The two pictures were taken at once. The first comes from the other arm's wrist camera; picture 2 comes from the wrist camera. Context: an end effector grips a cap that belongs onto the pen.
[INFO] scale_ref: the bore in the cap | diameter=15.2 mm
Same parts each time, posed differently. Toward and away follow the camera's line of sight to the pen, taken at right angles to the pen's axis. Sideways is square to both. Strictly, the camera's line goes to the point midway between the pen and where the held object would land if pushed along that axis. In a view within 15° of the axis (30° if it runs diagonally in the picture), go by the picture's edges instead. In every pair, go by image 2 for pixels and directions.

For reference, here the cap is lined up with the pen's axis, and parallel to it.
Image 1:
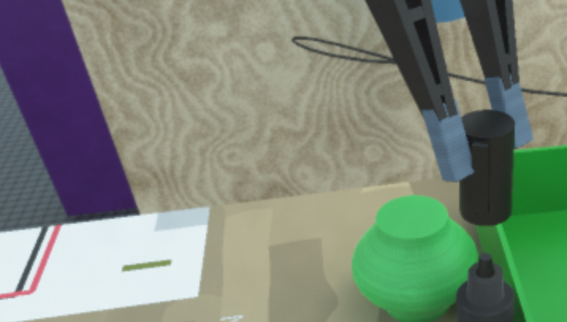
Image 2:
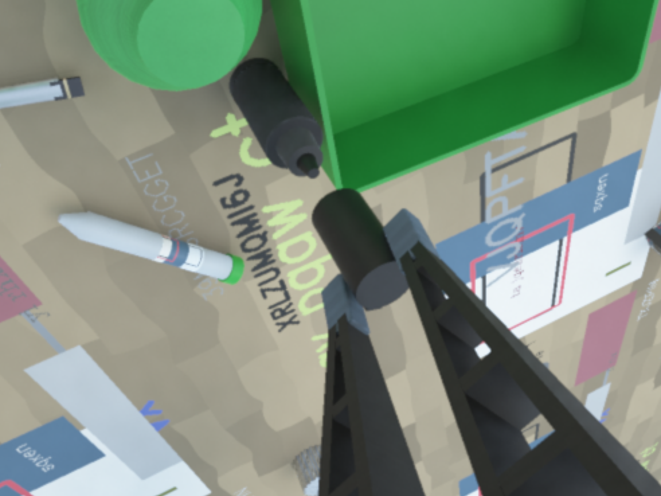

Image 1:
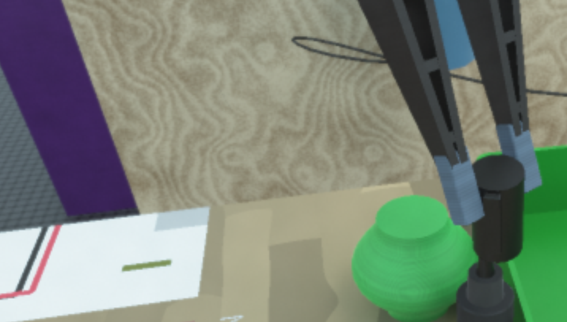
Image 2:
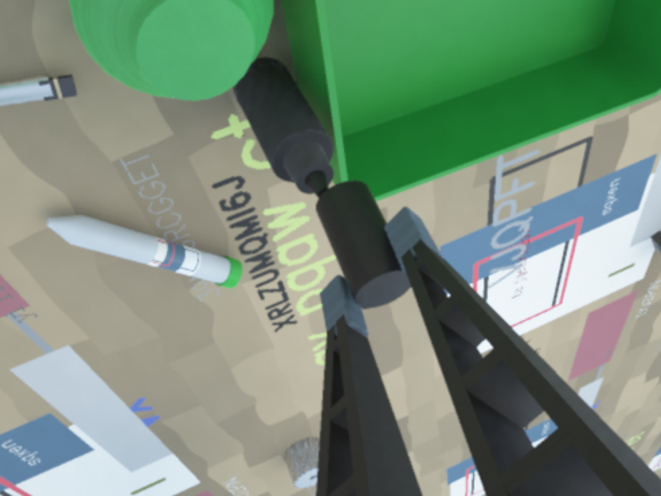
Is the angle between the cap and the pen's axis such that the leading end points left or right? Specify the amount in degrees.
right, 4 deg
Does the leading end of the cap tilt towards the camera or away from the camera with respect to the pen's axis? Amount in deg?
towards, 6 deg
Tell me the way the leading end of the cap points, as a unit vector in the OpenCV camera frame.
[-0.34, -0.76, 0.55]

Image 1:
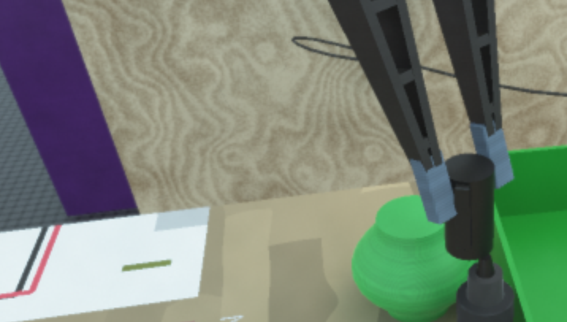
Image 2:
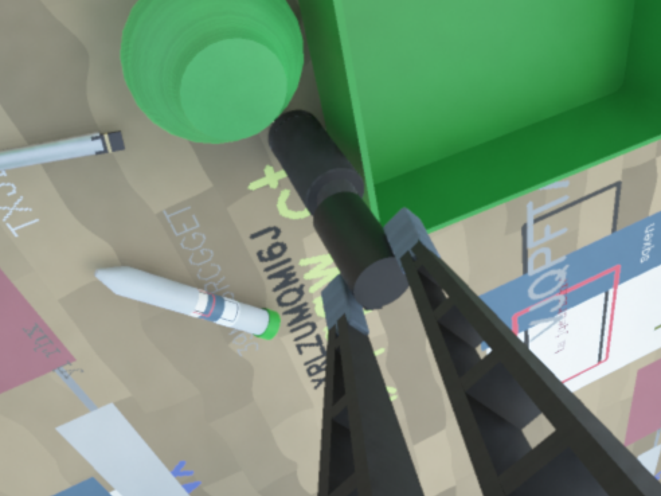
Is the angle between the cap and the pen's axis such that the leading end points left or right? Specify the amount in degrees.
0 deg
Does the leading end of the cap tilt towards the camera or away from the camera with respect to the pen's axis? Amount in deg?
0 deg
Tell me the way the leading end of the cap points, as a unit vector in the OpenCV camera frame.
[-0.36, -0.56, 0.74]

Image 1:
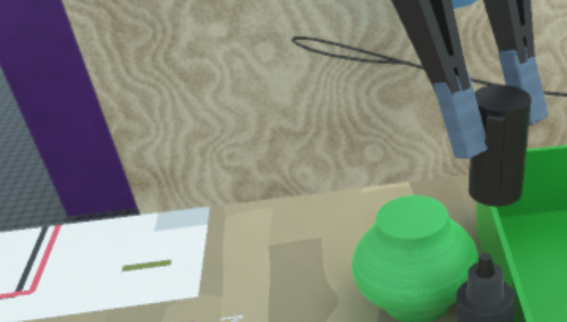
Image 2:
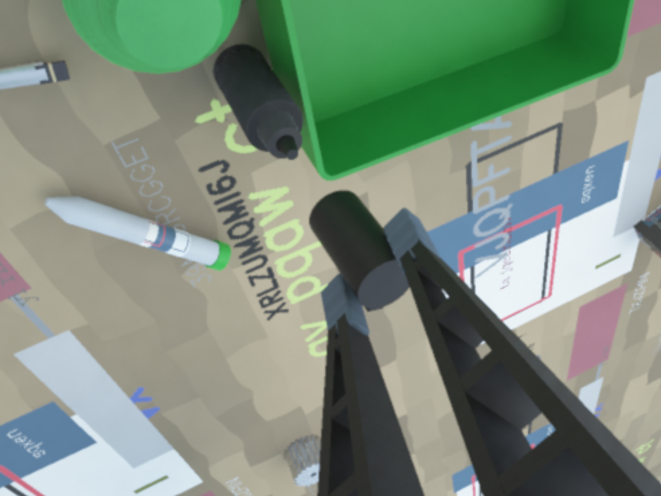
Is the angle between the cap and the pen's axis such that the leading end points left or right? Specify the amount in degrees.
left, 3 deg
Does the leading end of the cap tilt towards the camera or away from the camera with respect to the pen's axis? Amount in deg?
0 deg
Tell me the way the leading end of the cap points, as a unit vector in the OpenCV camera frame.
[-0.43, -0.59, 0.68]

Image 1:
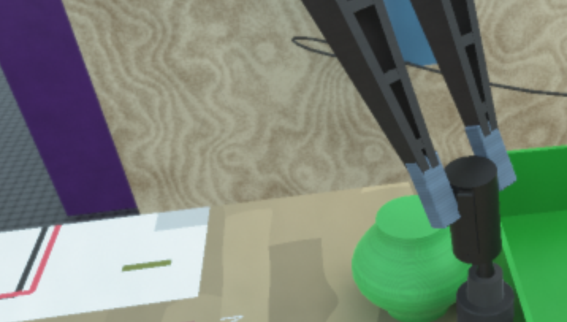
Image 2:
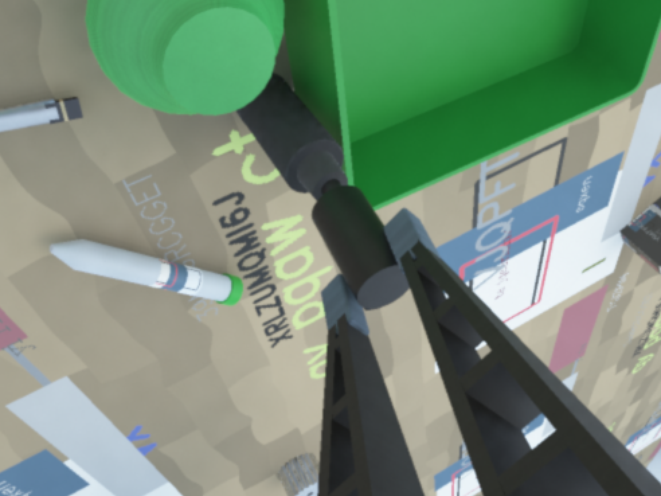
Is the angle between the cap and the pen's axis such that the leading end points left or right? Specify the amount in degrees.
right, 5 deg
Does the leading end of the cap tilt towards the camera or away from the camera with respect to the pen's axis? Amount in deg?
0 deg
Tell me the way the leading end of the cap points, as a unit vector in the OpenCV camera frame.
[-0.40, -0.67, 0.62]
